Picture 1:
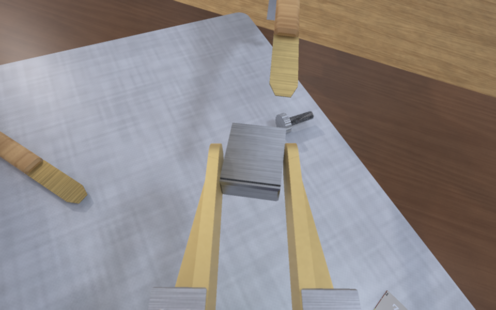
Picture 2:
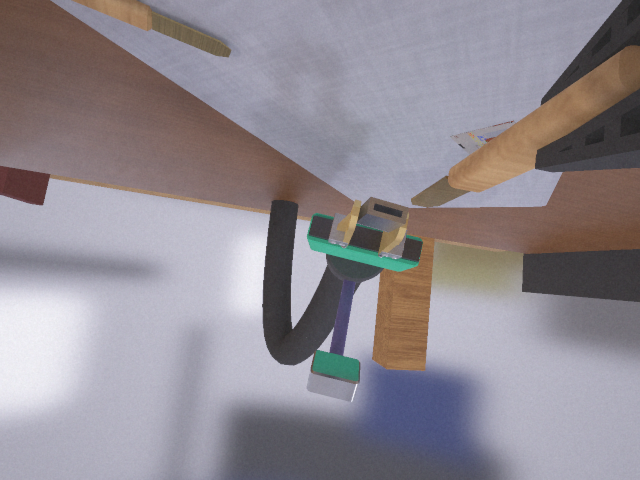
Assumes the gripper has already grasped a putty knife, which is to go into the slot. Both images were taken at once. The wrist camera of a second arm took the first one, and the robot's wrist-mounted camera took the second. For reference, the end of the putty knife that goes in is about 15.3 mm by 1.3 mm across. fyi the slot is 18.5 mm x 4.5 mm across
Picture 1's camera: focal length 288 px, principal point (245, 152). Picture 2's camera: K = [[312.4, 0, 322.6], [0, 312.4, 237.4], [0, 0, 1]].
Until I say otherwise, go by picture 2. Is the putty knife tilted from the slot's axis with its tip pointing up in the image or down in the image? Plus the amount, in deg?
up, 2 deg
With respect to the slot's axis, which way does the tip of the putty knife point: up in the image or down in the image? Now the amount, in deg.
up, 2 deg
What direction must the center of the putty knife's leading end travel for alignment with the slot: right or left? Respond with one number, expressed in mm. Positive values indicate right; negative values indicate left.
-9.1
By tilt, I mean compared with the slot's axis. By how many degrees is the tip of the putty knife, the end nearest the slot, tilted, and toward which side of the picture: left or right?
3° to the right
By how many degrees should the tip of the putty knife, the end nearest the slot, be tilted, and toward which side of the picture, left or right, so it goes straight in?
3° to the left
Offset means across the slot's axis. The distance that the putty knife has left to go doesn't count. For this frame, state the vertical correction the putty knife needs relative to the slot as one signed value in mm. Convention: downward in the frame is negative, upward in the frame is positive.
+2.8 mm
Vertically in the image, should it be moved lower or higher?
Higher
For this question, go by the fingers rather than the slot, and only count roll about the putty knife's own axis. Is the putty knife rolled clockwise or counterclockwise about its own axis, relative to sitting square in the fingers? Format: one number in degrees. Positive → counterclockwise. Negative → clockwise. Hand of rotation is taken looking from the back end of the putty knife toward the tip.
0
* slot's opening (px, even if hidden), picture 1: (258, 132)
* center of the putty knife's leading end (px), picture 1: (282, 96)
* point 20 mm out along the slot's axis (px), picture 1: (263, 102)
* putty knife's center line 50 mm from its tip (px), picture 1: (286, 34)
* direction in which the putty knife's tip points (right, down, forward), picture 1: [-0.11, 0.86, -0.50]
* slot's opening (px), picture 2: (388, 210)
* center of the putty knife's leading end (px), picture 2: (419, 205)
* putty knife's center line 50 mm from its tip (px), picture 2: (468, 178)
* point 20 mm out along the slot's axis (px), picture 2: (399, 202)
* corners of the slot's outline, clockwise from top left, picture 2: (374, 203), (402, 211), (401, 217), (373, 209)
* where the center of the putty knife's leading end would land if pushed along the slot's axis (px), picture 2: (402, 215)
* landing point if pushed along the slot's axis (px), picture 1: (278, 134)
